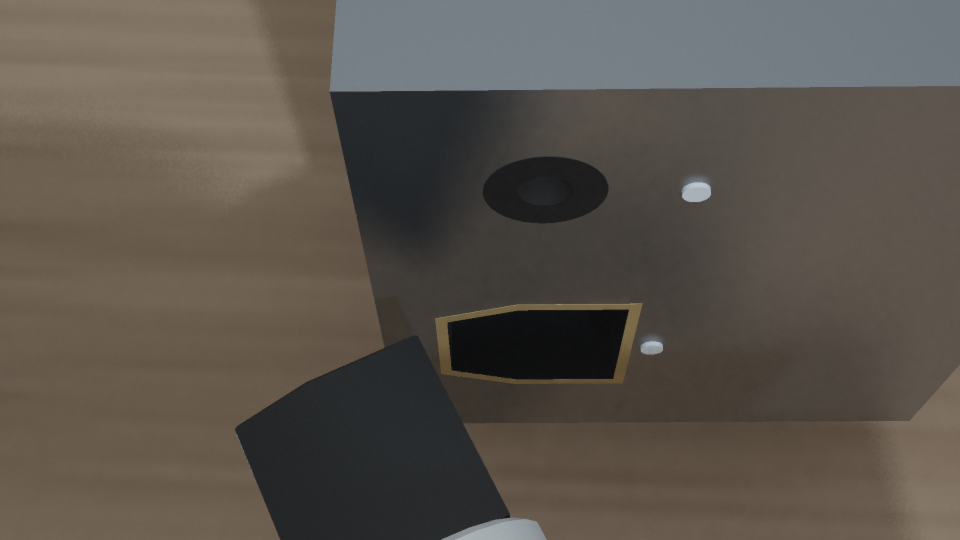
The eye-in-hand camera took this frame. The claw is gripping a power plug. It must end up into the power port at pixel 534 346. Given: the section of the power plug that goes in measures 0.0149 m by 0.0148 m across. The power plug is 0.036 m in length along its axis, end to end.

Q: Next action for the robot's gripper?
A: Tilt the power plug's back end 26° left and 3° away from the camera, pivoting on its leading end. Move the power plug 16.8 mm right and 9.5 mm away from the camera. Then guide it straight in.
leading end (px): (335,412)
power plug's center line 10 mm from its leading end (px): (386,523)
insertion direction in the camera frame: [0.00, -0.88, 0.47]
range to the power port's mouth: 10.5 cm
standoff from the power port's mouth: 10.1 mm
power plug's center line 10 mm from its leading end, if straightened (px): (327,537)
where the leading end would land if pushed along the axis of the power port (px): (342,297)
